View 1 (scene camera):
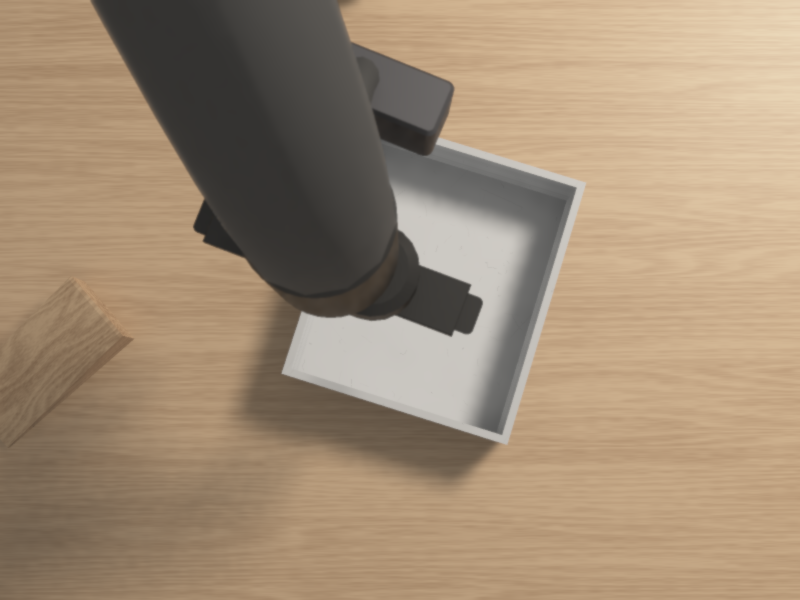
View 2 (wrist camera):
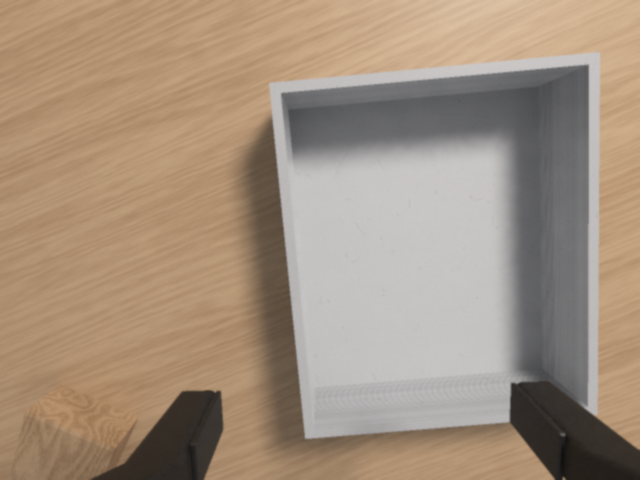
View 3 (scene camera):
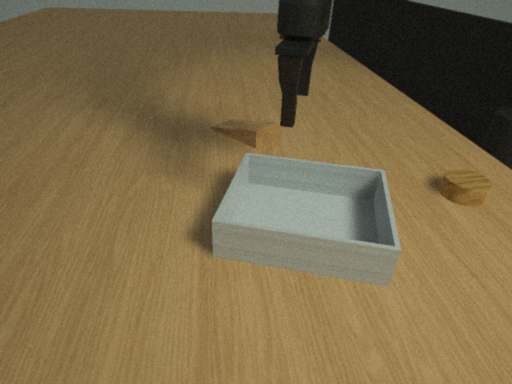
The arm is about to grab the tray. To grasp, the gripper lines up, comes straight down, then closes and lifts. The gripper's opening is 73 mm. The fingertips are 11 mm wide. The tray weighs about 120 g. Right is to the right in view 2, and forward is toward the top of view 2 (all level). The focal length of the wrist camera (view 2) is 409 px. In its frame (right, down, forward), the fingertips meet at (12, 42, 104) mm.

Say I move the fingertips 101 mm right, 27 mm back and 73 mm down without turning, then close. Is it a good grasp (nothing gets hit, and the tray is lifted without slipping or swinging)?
Yes
